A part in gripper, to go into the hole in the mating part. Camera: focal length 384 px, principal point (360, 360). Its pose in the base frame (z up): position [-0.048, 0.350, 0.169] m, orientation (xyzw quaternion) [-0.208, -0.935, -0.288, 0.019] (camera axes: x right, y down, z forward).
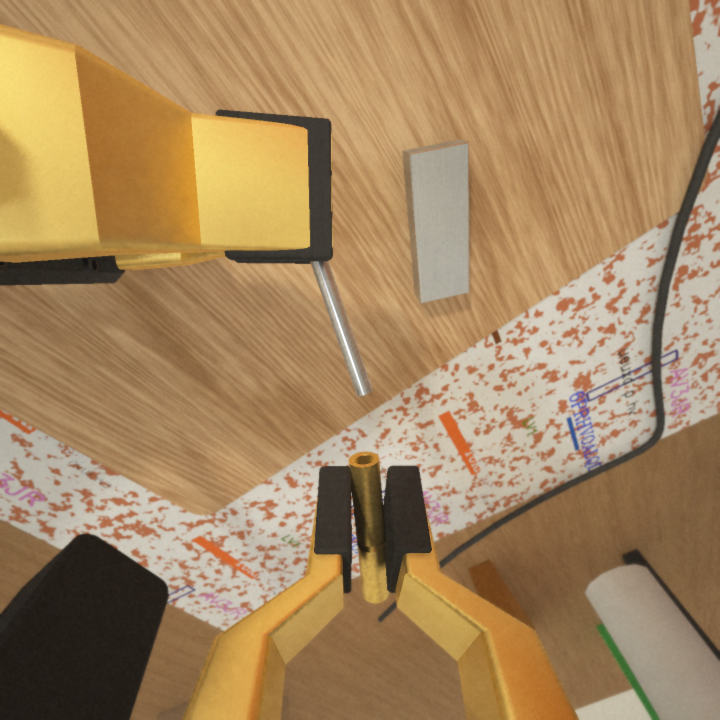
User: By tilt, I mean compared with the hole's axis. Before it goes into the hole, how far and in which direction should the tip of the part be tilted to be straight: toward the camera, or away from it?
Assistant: 6.4° away from the camera
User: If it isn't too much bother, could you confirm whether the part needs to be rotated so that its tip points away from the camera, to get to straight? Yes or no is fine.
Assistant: Yes
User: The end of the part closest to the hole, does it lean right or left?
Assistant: It leans right.
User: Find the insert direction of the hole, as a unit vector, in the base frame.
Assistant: [0.33, 0.89, 0.31]
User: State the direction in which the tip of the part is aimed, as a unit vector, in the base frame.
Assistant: [0.09, 0.90, 0.43]
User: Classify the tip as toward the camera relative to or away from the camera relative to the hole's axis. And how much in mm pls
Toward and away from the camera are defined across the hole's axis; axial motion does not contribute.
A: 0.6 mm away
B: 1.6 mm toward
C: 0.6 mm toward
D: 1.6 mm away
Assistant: B
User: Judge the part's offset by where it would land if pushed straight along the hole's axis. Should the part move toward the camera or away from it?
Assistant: away
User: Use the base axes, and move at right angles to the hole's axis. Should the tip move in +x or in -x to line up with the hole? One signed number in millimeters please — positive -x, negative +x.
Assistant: -1.6
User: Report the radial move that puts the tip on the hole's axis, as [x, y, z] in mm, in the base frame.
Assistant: [1.6, 0.0, -1.6]
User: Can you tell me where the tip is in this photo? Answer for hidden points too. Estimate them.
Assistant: (364, 392)
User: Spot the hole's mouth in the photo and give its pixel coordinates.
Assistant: (363, 459)
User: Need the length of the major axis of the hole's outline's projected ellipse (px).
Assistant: 18 px
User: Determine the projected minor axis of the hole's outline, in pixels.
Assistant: 9 px
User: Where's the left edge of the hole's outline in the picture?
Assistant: (354, 459)
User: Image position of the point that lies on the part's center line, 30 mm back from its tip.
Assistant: (323, 274)
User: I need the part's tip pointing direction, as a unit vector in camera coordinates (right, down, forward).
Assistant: [0.32, 0.94, 0.14]
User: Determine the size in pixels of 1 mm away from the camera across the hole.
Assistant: 1.9
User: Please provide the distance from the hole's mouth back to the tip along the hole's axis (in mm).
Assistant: 18.8 mm
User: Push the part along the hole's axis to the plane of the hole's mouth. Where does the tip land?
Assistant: (370, 461)
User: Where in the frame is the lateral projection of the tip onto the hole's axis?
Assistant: (357, 391)
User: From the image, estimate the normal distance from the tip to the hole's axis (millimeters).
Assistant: 2.3 mm
